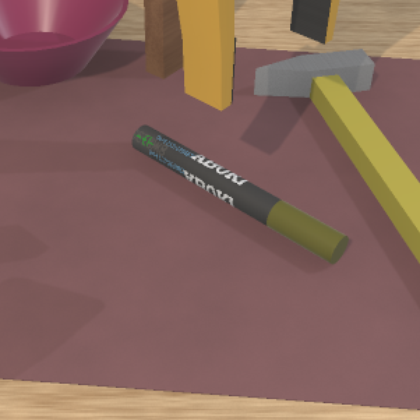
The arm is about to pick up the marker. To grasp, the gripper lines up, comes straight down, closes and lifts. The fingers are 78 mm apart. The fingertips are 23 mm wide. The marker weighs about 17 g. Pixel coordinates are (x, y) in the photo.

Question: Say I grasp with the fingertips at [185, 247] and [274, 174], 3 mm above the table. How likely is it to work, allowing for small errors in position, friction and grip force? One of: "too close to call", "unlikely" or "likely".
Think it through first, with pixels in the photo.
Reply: Way in: clear.
The fingers overlap it by 14 mm from their tips.
Width at the pads: 16 mm
Once gripped, the pads press on it head-on.
Weight: about 17 g
Center of mass: [232, 189], 6 mm horizontally from the middle of where it's gripped
The pads can hold that.
Answer: likely
